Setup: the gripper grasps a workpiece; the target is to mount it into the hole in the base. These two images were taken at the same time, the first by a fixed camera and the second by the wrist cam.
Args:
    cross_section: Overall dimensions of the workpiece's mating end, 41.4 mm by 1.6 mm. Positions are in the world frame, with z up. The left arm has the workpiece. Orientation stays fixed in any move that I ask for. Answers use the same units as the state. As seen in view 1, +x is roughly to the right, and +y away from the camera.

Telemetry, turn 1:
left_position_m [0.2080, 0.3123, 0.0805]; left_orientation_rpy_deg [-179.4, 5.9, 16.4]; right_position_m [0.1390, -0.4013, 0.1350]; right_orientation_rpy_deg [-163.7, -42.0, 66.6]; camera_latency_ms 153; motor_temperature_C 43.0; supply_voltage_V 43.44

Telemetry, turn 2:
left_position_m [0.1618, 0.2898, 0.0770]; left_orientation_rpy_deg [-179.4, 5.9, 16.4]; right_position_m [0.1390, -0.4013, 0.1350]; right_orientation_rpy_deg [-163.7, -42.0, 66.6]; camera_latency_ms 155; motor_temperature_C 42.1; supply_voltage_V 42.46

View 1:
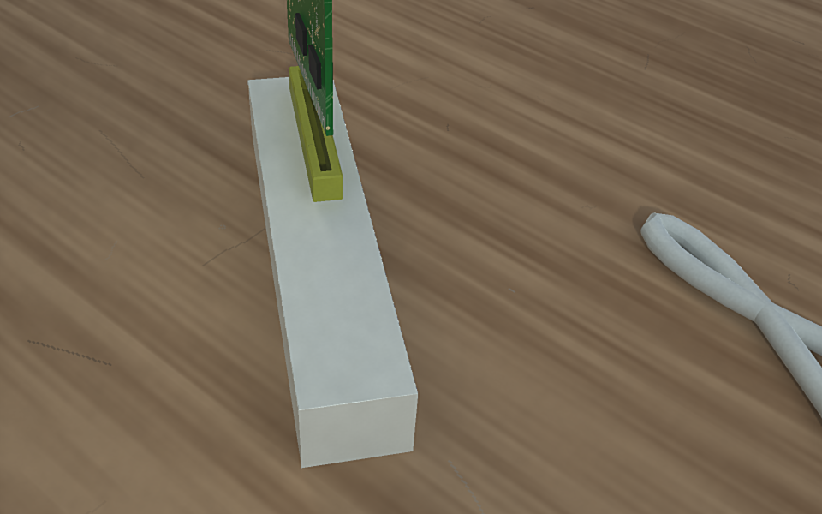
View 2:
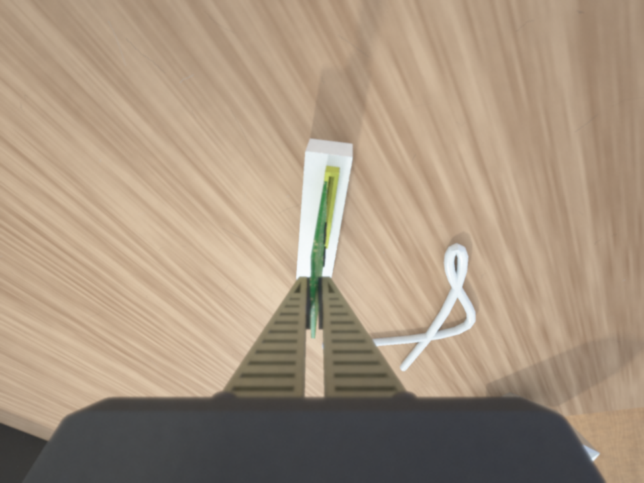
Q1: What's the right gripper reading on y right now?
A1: -0.4013

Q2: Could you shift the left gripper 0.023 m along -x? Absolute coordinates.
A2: [0.1388, 0.2898, 0.0770]

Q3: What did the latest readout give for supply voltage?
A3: 42.46 V

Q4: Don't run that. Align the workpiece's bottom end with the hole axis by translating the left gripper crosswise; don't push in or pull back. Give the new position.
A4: [0.1628, 0.2883, 0.0770]
